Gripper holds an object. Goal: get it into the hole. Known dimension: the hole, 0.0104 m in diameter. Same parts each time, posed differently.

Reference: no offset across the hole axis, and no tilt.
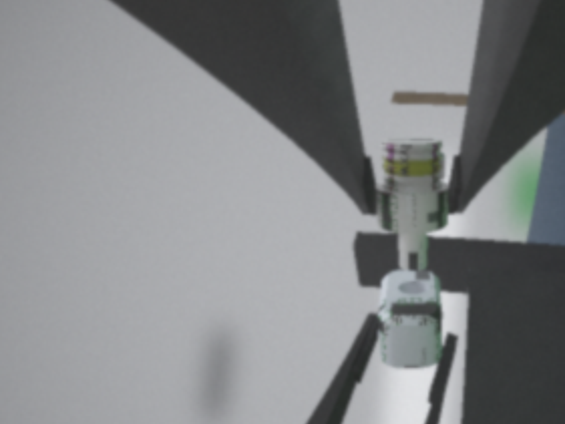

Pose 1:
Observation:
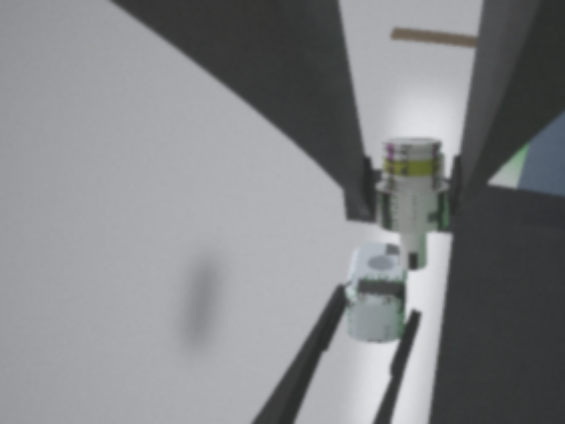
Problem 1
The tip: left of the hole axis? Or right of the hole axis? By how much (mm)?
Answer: Right, 10.9 mm
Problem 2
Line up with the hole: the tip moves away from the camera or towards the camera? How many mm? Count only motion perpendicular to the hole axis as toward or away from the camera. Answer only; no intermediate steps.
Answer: Away, 7.3 mm
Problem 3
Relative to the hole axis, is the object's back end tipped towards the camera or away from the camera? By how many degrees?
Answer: Away, 8 degrees
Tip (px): (413,265)

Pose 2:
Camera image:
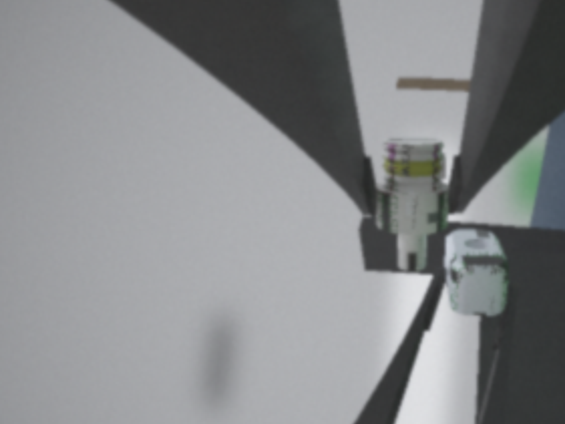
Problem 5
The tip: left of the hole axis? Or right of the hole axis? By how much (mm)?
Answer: Left, 23.3 mm
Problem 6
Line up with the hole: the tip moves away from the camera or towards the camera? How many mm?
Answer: Away, 21.4 mm
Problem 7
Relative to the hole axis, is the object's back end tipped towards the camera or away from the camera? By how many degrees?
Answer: Away, 1 degree
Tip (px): (411,265)

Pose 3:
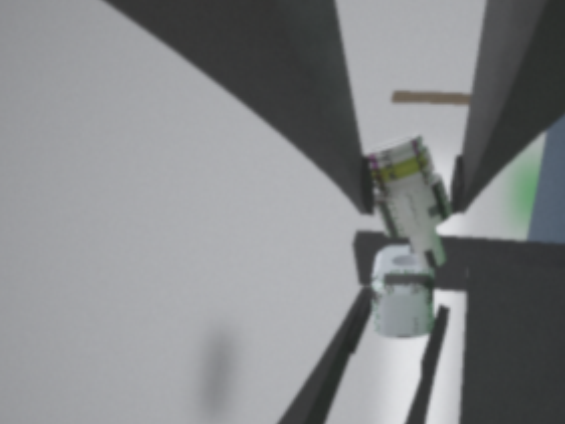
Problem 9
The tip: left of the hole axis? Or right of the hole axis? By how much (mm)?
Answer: Right, 9.2 mm
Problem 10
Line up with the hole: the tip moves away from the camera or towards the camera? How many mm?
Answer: Away, 7.2 mm
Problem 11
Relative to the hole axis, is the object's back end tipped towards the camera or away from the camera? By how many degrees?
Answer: Towards, 1 degree
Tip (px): (432,262)

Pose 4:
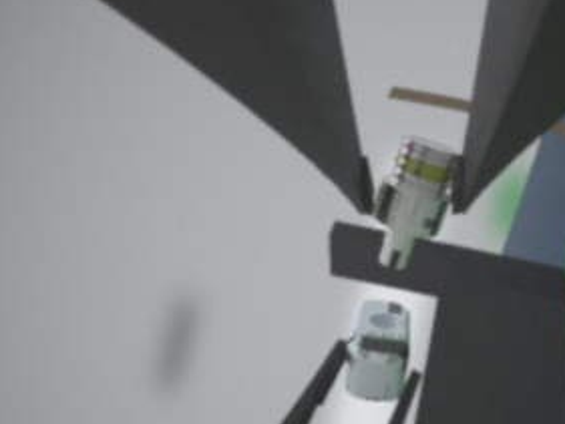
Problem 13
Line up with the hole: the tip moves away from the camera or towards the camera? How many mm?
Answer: Towards, 3.8 mm
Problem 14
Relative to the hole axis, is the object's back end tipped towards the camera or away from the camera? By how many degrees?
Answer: 0 degrees
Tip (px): (392,262)

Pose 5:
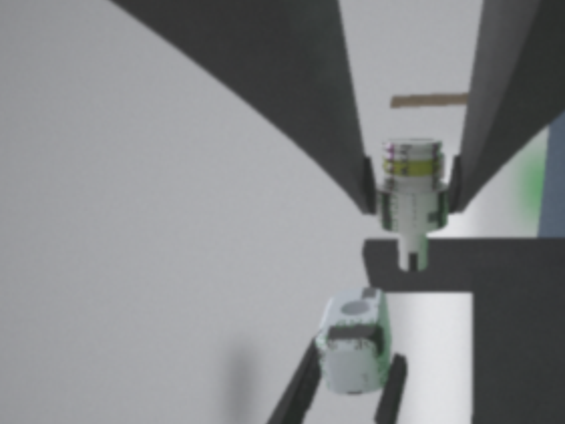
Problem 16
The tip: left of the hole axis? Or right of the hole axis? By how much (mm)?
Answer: Right, 20.5 mm
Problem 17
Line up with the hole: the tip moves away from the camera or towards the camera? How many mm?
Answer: Towards, 9.1 mm
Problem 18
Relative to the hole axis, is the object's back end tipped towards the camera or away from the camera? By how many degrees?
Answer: Towards, 1 degree
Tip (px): (413,265)

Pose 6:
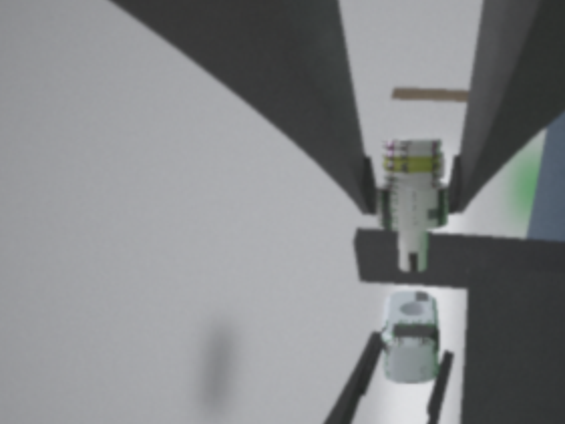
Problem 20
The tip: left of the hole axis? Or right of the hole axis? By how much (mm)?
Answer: Right, 0.1 mm
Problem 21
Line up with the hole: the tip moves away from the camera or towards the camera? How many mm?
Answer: Away, 10.4 mm
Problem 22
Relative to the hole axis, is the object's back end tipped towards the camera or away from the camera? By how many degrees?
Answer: Away, 6 degrees
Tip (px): (413,267)

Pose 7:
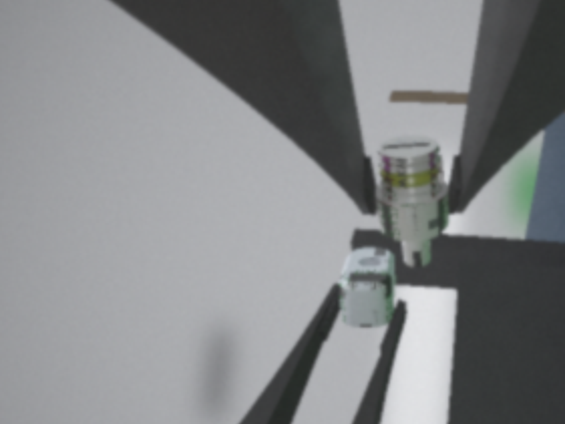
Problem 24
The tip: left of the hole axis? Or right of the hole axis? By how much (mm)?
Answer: Right, 17.7 mm
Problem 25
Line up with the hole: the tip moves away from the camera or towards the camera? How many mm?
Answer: Away, 27.7 mm
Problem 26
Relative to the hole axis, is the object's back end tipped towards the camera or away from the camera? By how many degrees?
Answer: Towards, 13 degrees
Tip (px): (417,259)
